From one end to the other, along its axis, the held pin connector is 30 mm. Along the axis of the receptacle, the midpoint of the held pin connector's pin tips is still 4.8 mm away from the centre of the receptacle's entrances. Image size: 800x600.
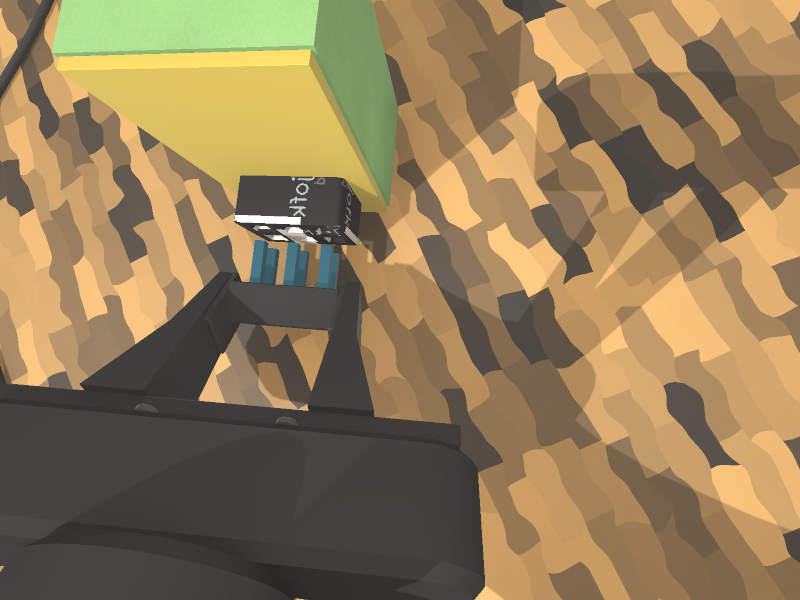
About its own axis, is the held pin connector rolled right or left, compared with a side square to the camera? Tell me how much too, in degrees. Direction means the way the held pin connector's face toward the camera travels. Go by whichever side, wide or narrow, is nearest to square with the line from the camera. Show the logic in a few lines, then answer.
Across its leading end, its midline runs from (263, 245) to (335, 250)
Square to the camera, that would run from (260, 242) to (336, 252)
So it's rolled about 18° left
Answer: 18 degrees left
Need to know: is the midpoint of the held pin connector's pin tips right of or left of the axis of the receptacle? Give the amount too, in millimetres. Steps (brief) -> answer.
Leading end at (299, 247), receptacle at (299, 234)
Gap along the axis ≈ 4.8 mm
Pushed straight in, it lands at (300, 235)
Its miss has a component of 1.4 px right
Scale that way ≈ 2.77 px/mm
Offset = 1.4 / 2.77 = 0.5 mm
Answer: 0.5 mm right
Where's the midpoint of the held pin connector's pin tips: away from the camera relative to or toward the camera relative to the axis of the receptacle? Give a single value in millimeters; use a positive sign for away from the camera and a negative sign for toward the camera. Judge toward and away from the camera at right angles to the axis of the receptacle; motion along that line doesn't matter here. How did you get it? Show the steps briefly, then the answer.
Leading end at (299, 247), receptacle at (299, 234)
Gap along the axis ≈ 4.8 mm
Pushed straight in, it lands at (300, 235)
Its miss has a component of 0.6 px away from the camera
Scale that way ≈ 0.64 px/mm
Offset = 0.6 / 0.64 = 0.9 mm
Answer: +0.9
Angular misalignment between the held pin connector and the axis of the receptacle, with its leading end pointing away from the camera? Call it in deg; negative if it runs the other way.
0
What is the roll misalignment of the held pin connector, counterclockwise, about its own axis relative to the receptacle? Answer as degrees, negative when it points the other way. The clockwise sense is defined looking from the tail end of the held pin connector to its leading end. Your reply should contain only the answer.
-6
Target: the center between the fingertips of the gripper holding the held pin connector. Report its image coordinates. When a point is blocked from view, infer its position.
(293, 293)
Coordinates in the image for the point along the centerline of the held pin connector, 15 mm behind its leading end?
(294, 287)
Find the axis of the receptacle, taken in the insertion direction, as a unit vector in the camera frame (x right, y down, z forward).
[0.08, -0.99, 0.11]
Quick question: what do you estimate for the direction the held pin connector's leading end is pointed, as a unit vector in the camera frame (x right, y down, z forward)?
[0.08, -0.99, 0.11]
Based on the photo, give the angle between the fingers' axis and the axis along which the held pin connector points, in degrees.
42
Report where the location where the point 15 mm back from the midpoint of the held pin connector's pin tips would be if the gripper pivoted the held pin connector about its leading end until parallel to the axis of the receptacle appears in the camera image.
(294, 287)
